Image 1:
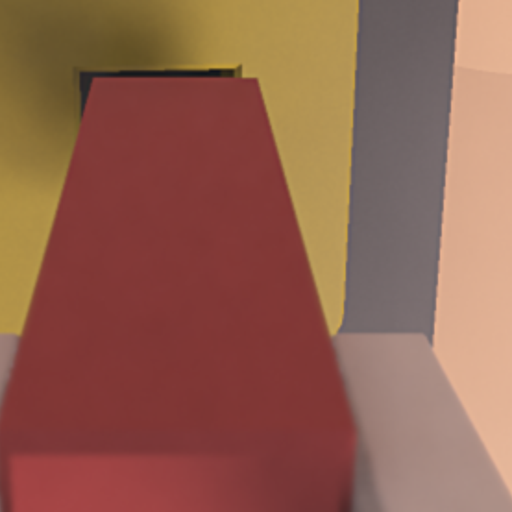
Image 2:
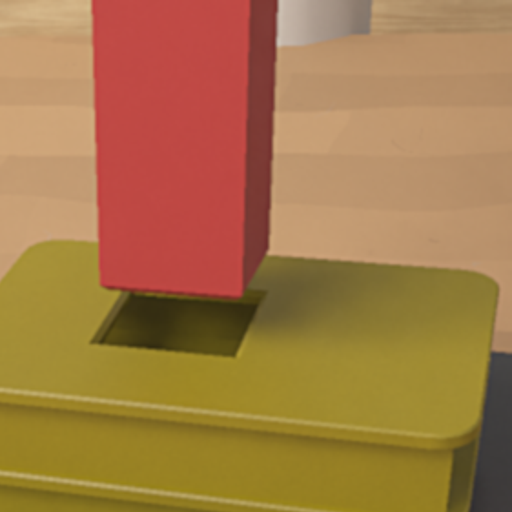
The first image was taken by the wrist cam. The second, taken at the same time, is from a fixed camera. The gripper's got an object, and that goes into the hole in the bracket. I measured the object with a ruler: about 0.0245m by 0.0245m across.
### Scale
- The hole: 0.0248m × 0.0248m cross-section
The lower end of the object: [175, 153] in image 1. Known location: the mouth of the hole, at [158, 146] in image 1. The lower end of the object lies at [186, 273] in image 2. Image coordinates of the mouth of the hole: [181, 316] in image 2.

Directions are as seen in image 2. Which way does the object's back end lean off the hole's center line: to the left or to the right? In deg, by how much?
1° right
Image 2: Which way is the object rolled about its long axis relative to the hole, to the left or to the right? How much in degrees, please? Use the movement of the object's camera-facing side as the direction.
0°
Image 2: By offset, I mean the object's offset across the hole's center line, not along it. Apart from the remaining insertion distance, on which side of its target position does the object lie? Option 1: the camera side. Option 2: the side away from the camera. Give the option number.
1
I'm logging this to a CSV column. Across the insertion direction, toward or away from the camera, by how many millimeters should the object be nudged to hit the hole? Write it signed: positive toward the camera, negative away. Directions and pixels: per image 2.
-2.3
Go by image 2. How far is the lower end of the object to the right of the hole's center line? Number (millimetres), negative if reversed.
1.1
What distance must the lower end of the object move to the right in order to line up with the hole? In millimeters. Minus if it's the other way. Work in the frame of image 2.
-1.1
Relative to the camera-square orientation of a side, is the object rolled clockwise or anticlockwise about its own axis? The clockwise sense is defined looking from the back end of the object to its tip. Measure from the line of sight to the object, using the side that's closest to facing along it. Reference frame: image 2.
clockwise
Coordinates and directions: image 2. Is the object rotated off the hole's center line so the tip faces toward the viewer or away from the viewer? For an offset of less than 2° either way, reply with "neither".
toward
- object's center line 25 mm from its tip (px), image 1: [175, 210]
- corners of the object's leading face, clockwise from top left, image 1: [102, 83], [248, 83], [246, 221], [105, 221]
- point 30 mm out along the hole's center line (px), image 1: [175, 209]
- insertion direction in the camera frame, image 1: [-0.09, -0.30, 0.95]
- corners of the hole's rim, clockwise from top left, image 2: [133, 281], [262, 292], [234, 354], [95, 341]
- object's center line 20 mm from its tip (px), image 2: [187, 158]
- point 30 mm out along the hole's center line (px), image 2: [178, 153]
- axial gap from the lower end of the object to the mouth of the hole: 9.4 mm
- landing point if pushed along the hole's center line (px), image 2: [187, 322]
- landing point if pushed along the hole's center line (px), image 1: [170, 136]
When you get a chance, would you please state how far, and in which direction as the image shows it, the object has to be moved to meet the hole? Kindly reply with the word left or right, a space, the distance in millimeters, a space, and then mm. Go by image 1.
left 2.3 mm
